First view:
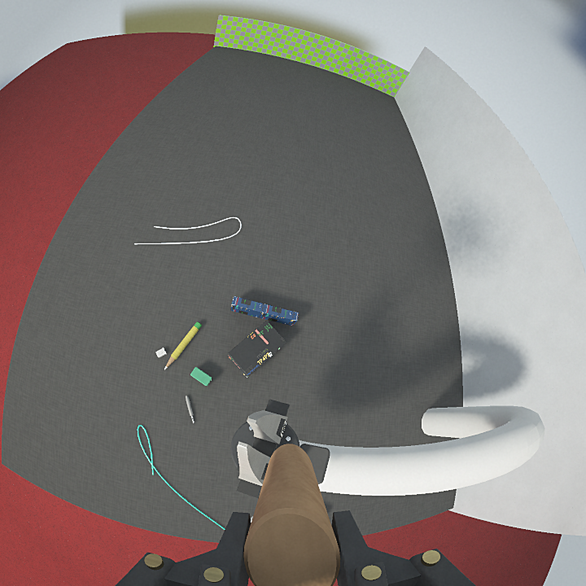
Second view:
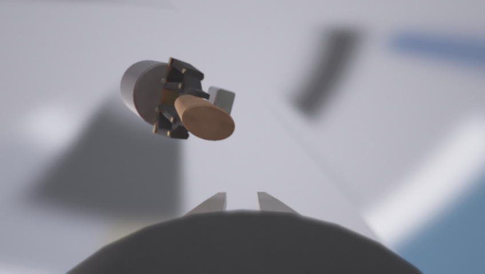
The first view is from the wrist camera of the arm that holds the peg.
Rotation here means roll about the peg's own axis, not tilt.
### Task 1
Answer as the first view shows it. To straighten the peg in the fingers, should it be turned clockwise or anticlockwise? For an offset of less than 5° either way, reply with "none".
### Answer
none
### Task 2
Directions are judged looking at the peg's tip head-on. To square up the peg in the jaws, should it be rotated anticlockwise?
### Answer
yes
